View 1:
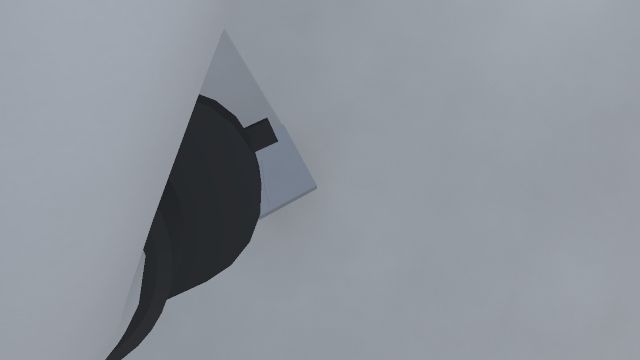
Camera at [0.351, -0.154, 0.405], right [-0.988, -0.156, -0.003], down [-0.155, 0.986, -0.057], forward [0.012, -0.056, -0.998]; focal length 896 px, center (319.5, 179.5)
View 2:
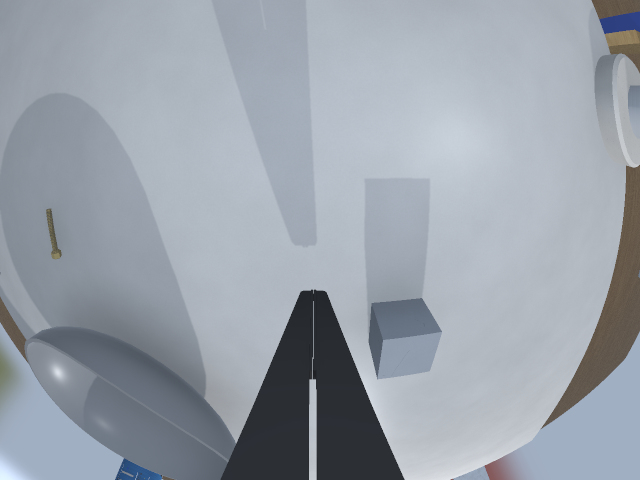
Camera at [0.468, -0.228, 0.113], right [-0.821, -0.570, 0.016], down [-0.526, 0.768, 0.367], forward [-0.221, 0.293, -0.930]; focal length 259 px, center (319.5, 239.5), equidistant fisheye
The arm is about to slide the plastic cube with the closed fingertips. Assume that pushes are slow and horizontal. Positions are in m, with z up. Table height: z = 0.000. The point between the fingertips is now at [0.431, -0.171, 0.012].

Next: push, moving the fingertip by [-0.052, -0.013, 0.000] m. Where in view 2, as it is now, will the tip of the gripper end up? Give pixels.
[409, 321]

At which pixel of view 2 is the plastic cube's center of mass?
[401, 338]

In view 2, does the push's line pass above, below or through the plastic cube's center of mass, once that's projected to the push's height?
Above it

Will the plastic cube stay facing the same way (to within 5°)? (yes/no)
no
